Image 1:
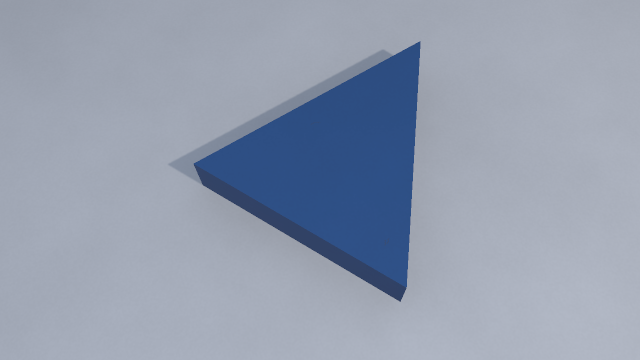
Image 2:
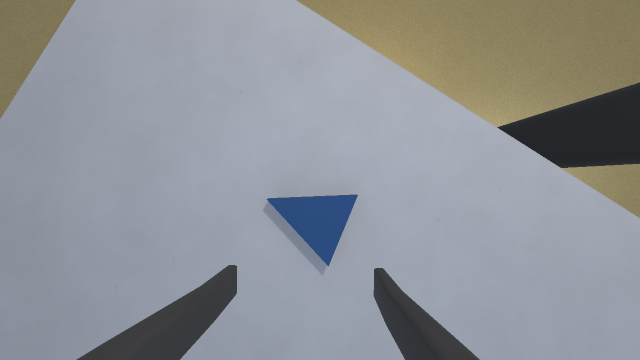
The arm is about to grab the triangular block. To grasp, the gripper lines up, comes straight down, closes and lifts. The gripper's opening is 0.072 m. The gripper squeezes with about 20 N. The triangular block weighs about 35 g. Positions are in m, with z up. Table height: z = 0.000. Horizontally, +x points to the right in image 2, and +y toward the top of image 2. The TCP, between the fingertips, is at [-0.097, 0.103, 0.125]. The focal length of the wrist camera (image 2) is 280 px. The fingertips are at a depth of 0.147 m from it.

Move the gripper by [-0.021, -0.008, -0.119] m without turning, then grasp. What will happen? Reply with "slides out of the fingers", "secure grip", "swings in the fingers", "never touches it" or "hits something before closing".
hits something before closing

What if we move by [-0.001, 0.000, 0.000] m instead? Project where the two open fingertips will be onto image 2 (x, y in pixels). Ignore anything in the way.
[235, 280] and [372, 283]

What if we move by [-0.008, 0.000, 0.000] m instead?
[221, 280] and [358, 283]

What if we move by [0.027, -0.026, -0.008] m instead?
[289, 321] and [419, 324]

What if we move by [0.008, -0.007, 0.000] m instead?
[252, 293] and [389, 296]
